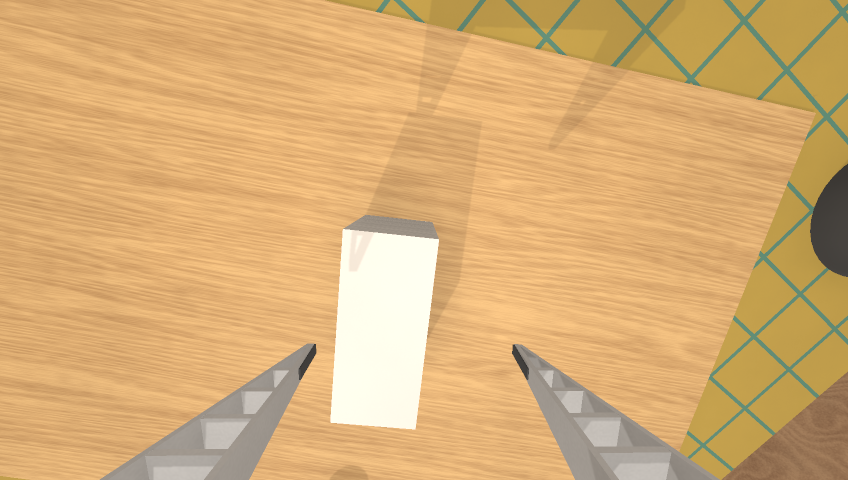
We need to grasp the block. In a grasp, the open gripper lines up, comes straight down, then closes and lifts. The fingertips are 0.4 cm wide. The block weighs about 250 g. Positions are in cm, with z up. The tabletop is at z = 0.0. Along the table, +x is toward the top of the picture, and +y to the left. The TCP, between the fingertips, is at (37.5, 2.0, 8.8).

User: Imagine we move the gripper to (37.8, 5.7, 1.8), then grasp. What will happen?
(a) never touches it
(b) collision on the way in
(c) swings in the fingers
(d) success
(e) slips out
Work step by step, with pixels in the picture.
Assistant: Open fingertips: (292, 283) and (418, 284)
Their height above the table: 1.8 cm
Way in: a finger hits the block at (420, 317).
Answer: b

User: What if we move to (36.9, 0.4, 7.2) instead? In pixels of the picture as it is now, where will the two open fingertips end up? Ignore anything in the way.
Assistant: (364, 340) and (535, 340)

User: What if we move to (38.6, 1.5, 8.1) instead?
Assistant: (331, 312) and (520, 313)
